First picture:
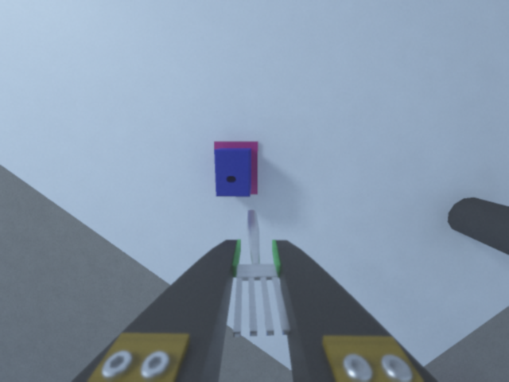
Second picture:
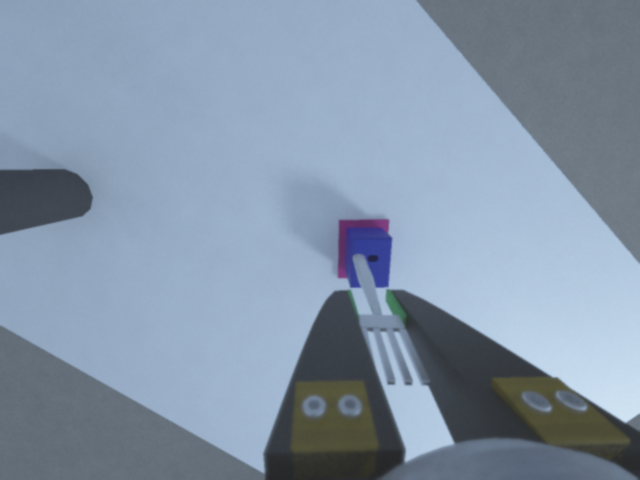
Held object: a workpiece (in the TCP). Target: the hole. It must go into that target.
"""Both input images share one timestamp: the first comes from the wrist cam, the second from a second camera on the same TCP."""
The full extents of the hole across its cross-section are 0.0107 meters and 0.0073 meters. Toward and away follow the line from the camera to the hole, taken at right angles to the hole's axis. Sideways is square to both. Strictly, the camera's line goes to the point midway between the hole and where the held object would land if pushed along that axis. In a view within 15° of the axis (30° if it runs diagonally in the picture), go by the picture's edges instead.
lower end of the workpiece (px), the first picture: (251, 211)
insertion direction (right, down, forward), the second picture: [-0.03, -0.27, 0.96]
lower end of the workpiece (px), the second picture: (358, 256)
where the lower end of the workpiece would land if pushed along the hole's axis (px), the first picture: (252, 196)
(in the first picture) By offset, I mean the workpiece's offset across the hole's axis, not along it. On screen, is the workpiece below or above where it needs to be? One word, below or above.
below
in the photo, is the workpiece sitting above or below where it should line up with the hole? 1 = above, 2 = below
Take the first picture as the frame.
2
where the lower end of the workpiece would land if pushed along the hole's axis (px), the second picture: (349, 238)
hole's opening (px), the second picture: (373, 258)
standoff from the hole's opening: 49.5 mm
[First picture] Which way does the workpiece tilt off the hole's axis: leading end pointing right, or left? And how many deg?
left, 3°
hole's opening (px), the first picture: (231, 179)
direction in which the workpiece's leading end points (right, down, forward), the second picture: [0.03, -0.27, 0.96]
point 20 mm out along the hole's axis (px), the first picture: (228, 182)
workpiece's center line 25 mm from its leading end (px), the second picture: (362, 268)
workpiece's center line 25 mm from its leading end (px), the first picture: (252, 222)
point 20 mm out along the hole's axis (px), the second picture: (378, 266)
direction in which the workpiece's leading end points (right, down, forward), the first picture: [-0.04, -0.23, 0.97]
